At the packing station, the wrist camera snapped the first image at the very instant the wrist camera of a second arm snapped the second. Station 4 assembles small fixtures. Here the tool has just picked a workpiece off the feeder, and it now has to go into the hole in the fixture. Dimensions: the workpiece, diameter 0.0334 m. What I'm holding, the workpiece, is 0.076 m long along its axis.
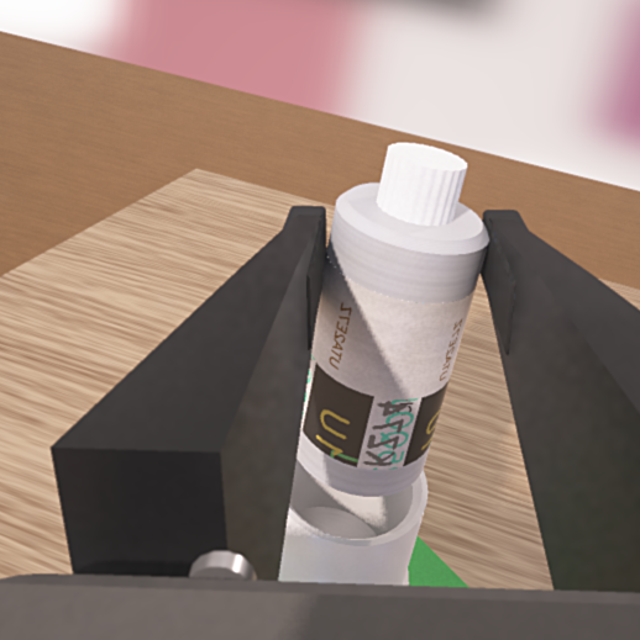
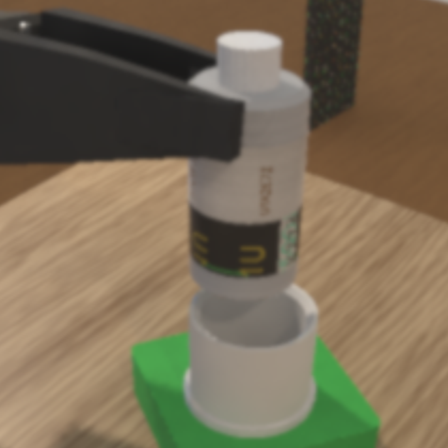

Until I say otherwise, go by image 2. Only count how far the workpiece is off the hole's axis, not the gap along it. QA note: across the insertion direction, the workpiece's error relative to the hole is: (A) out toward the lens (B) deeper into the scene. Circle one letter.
B
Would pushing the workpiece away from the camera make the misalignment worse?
Yes
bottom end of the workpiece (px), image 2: (243, 274)
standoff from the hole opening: 13 mm
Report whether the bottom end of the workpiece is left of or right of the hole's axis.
left
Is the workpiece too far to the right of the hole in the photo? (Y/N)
N
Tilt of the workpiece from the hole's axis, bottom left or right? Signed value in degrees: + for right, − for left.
0
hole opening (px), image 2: (253, 310)
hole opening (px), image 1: (349, 473)
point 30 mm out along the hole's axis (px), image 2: (257, 229)
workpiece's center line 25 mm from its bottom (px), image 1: (377, 360)
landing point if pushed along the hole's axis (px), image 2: (241, 306)
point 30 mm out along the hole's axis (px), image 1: (372, 376)
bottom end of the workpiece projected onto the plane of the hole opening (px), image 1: (347, 486)
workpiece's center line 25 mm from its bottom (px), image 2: (245, 204)
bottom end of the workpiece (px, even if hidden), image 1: (356, 446)
